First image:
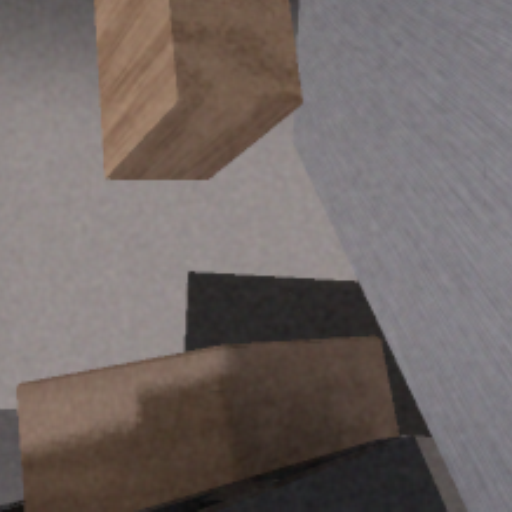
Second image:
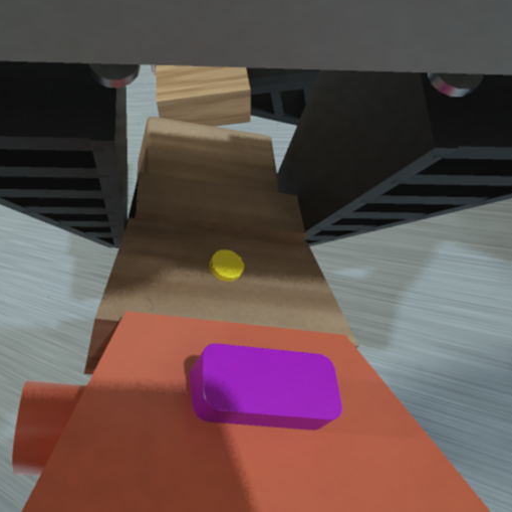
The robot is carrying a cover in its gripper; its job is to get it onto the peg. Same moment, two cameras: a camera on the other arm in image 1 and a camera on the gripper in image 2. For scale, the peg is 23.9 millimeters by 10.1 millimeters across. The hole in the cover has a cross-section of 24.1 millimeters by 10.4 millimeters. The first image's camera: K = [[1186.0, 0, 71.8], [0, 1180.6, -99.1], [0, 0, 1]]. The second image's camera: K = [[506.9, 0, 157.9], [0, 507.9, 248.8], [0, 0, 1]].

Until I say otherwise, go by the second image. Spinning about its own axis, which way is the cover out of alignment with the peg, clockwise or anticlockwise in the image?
It's out clockwise.

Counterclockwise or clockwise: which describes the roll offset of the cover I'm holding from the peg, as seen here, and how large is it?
Clockwise, 20°.

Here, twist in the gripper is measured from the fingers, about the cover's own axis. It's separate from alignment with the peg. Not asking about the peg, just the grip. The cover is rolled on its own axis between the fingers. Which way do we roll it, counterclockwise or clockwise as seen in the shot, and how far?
Counterclockwise, 9°

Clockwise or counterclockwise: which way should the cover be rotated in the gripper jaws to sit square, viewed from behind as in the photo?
Counterclockwise

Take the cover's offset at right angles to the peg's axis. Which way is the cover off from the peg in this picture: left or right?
left

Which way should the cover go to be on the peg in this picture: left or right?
right

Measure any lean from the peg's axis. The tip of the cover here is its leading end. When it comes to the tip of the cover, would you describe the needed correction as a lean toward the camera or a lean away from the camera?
Away

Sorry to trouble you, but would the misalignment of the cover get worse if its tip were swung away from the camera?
No

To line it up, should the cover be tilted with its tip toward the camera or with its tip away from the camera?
Tilt it 3° with its tip away from the camera.

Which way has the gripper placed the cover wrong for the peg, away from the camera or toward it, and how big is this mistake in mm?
Toward the camera, 2.1 mm.

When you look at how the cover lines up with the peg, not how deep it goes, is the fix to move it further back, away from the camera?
Yes

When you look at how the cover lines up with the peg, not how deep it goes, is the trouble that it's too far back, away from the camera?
No

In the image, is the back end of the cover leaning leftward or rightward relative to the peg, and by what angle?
Leftward, 2°

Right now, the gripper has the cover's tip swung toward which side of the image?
Right

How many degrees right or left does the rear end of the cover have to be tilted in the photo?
2° right.
